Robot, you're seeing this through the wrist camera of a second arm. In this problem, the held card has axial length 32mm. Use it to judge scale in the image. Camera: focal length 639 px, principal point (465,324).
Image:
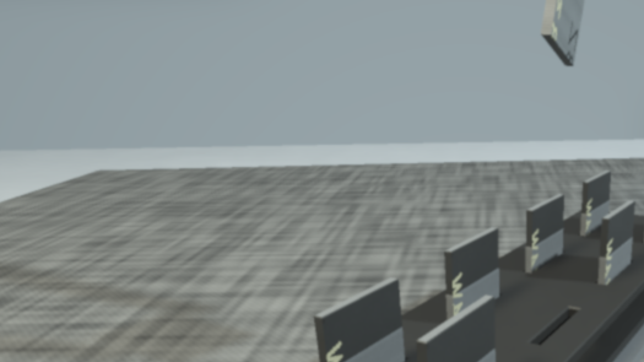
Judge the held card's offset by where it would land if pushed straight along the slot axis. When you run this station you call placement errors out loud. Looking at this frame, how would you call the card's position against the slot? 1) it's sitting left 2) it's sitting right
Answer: 1
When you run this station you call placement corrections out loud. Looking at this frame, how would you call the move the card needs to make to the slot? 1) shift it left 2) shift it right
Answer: 2
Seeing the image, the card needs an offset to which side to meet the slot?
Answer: The right
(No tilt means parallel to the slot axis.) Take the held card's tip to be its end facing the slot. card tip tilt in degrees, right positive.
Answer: -8
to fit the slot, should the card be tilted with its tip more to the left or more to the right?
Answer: right
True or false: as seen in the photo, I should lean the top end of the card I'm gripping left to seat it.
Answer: True
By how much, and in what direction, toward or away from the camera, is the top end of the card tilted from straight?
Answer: 14° away from the camera
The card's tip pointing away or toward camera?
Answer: toward
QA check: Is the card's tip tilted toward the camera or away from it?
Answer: The tip is tilted 14° toward the camera.
